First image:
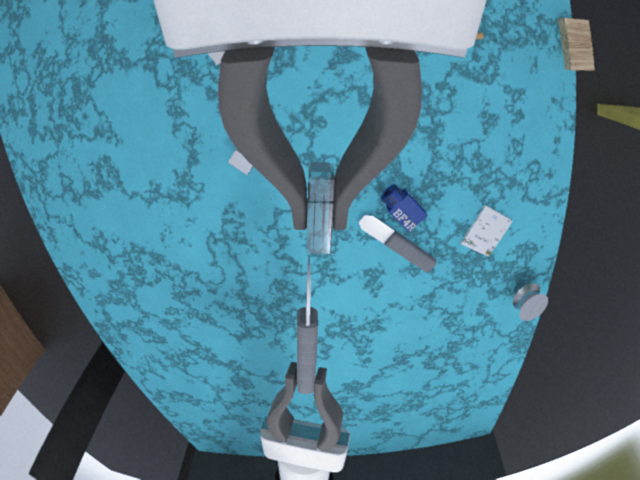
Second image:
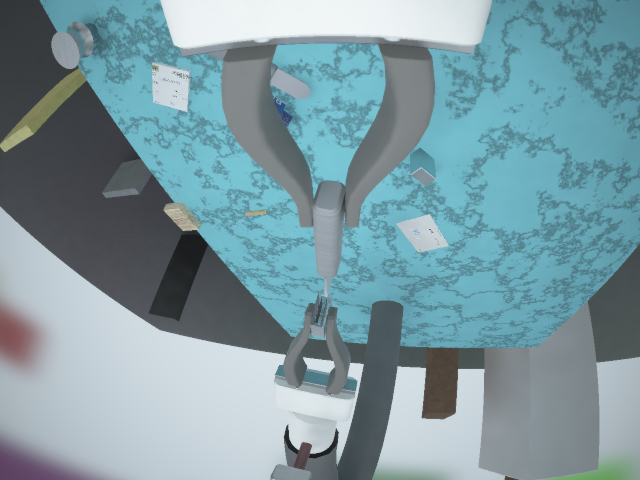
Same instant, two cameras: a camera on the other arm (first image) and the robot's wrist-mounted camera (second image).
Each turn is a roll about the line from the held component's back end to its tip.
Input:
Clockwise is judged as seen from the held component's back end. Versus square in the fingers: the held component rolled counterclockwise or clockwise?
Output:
Clockwise

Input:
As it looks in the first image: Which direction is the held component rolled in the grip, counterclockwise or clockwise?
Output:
Counterclockwise

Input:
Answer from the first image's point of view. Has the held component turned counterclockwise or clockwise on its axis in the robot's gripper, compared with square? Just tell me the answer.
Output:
Counterclockwise

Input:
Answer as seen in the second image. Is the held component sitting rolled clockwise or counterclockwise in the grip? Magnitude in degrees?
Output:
14 degrees clockwise
